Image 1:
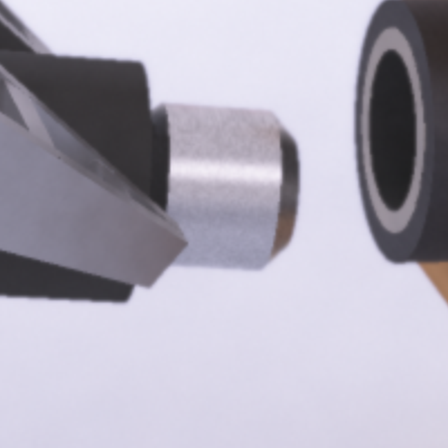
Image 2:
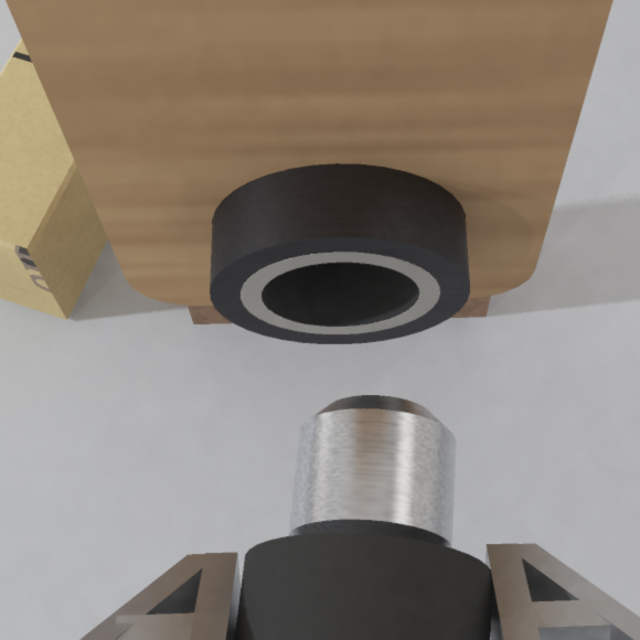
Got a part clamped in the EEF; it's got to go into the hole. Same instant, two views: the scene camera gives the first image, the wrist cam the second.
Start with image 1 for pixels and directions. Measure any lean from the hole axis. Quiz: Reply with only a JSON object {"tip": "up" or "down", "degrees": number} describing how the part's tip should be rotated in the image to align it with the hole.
{"tip": "up", "degrees": 4.9}

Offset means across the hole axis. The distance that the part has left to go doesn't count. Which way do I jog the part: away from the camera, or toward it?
away

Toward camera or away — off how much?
1.4 mm toward the camera.

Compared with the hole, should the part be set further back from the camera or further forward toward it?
Further back

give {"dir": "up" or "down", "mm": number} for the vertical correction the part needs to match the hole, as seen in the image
{"dir": "up", "mm": 5.3}

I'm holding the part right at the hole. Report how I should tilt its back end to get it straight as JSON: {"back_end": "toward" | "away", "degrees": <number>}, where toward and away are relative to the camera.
{"back_end": "toward", "degrees": 4.1}

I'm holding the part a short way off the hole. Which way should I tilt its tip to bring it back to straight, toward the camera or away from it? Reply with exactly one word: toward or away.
away

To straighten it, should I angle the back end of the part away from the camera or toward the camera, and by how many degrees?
Toward the camera, 4.1 degrees
